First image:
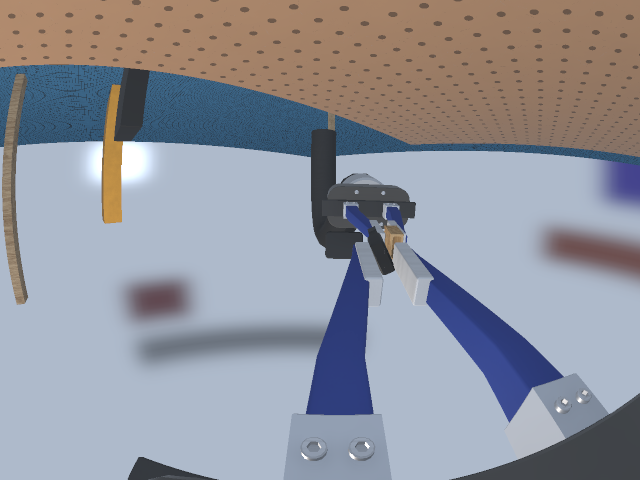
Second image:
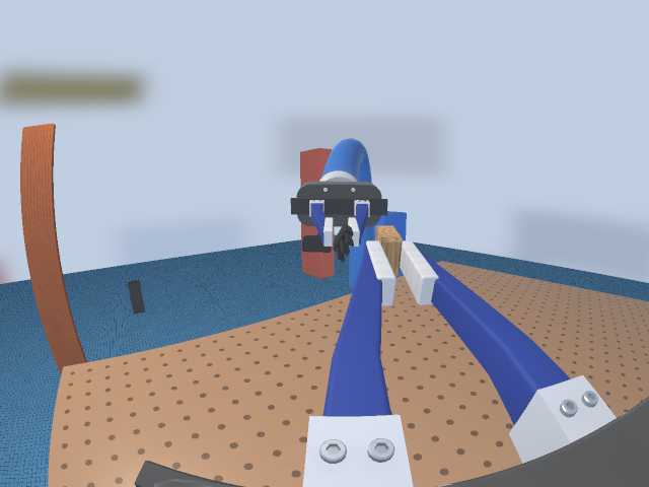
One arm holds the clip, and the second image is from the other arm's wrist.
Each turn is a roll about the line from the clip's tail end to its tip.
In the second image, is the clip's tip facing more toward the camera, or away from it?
Toward

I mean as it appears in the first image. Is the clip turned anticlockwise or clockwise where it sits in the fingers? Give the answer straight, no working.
Anticlockwise
